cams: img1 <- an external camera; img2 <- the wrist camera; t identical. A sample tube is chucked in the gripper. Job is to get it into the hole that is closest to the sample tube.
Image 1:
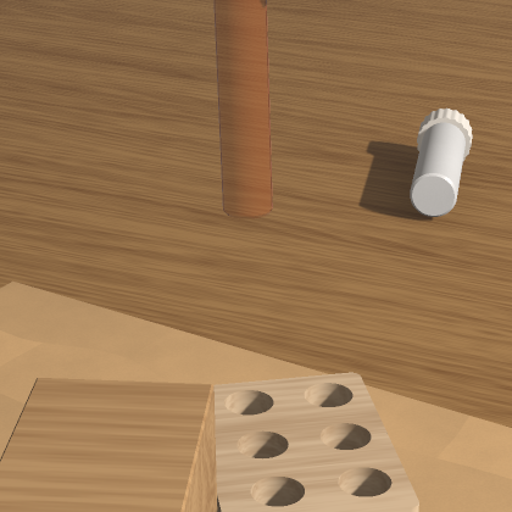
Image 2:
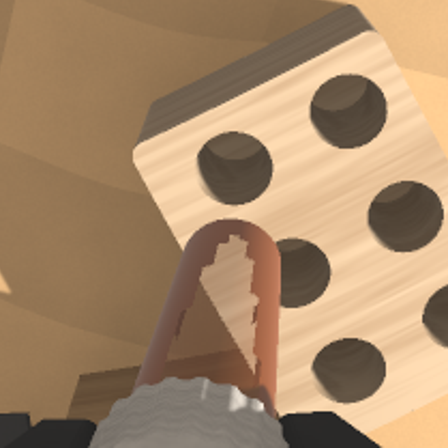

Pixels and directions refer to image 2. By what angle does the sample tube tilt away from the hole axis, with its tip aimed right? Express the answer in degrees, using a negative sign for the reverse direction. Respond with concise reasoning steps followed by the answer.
Tip at (231, 263)
50 mm back along its center line: (208, 381)
If it were straight, that would be at (228, 405)
The difference has a component of 20.0 px left
At about 9.31 px/mm, that's 20.0 / 9.31 = 2.1 mm
Its back end leans asin(2.1 / 50) = 2° that way, so its tip points right
Final answer: 2
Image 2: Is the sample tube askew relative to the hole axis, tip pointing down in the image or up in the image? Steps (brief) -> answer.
Tip at (231, 263)
50 mm back along its center line: (208, 381)
If it were straight, that would be at (228, 405)
The difference has a component of 23.3 px up in the image
At about 7.93 px/mm, that's 23.3 / 7.93 = 2.9 mm
Its back end leans asin(2.9 / 50) = 3° that way, so its tip points down in the image
Final answer: down
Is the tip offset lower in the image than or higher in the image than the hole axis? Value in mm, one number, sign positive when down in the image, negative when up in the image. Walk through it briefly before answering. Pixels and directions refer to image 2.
Tip at (231, 263), hole at (233, 168)
Gap along the axis ≈ 64.0 mm
Pushed straight in, it lands at (233, 161)
Its miss has a component of 7.7 px up in the image
Scale that way ≈ 4.78 px/mm
Offset = 7.7 / 4.78 = 1.6 mm
Final answer: -1.6
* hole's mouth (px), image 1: (248, 402)
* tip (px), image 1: (248, 211)
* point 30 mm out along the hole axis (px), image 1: (247, 317)
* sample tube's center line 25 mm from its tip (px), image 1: (244, 128)
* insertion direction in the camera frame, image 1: [-0.02, 0.88, 0.48]
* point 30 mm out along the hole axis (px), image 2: (232, 210)
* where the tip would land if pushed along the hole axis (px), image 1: (250, 399)
